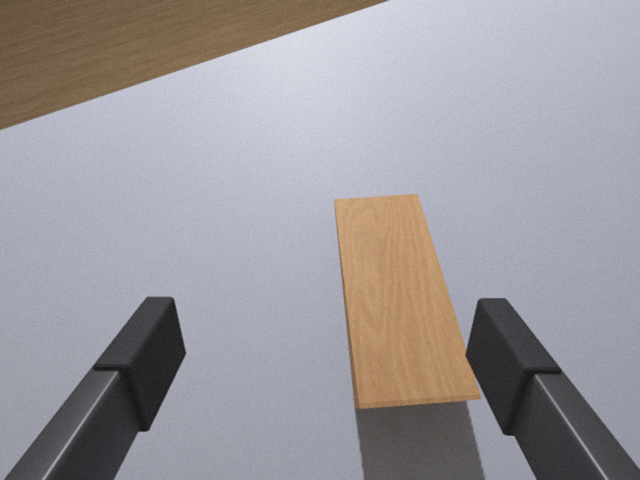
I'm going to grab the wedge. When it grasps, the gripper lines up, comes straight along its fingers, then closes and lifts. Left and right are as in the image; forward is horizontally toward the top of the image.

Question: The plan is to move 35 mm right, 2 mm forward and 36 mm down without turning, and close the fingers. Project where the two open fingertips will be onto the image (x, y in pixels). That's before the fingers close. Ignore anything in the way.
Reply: [294, 338] and [521, 339]

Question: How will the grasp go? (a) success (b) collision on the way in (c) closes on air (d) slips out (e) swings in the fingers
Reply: a
